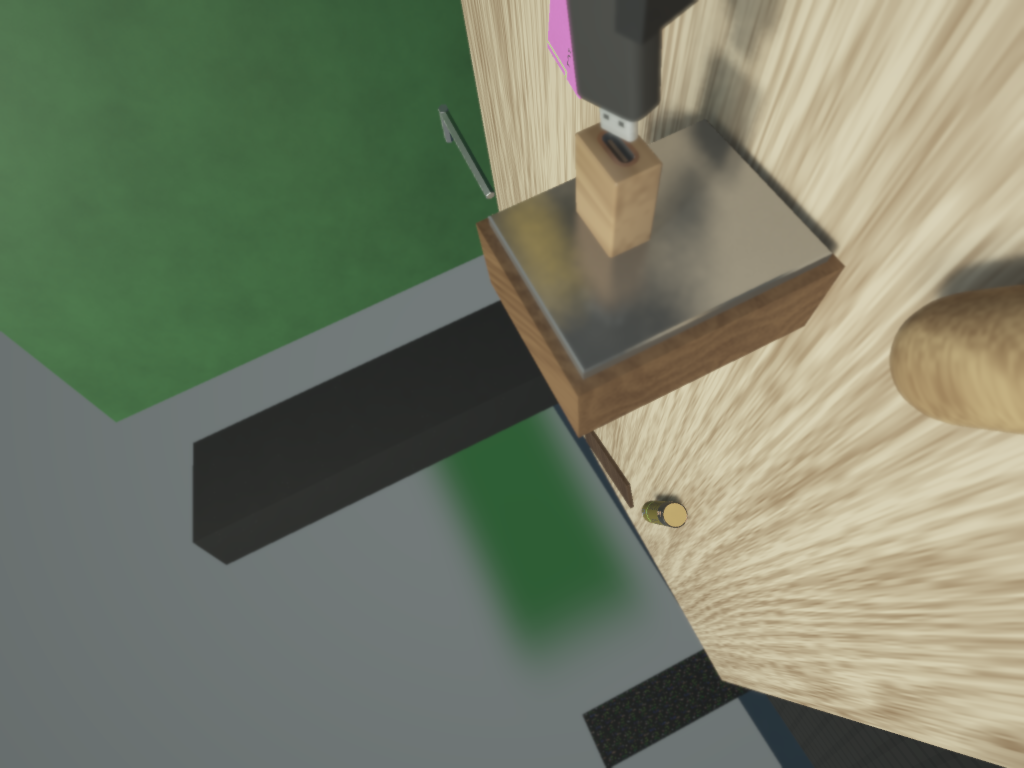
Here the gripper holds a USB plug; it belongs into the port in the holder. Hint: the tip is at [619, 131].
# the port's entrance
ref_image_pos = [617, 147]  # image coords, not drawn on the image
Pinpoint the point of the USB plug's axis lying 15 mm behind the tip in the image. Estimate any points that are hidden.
[615, 55]
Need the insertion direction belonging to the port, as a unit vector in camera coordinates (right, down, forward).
[0.12, 0.42, 0.90]
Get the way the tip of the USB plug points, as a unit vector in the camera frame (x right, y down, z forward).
[0.21, 0.44, 0.87]
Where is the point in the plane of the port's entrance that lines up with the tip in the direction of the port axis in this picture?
[618, 147]
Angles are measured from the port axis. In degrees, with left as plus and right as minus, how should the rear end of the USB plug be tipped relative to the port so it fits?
-5.5°
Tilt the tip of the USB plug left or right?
Left
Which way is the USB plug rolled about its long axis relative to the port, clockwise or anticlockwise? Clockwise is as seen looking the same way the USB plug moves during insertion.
Anticlockwise
